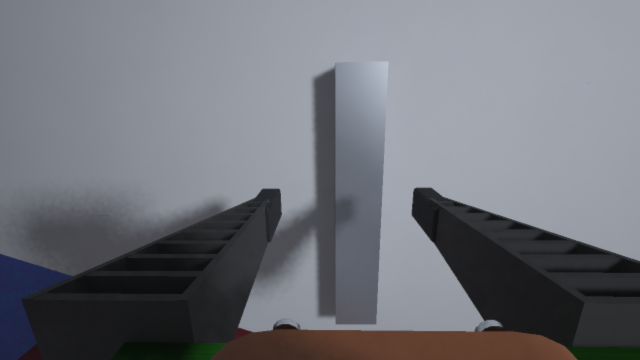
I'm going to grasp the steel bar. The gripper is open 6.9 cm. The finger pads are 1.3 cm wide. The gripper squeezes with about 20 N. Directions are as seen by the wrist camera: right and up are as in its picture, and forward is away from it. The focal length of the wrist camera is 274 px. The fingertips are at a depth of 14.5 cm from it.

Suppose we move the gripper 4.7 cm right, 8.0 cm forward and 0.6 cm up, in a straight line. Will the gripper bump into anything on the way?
Yes.

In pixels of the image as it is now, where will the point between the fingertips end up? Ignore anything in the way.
(394, 187)

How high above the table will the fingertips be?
-0.5 cm

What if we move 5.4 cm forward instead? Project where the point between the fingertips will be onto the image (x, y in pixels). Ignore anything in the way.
(339, 196)

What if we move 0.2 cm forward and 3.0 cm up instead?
(346, 146)

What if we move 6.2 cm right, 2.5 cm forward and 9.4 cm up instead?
(442, 48)

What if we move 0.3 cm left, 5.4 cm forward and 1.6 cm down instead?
(334, 218)
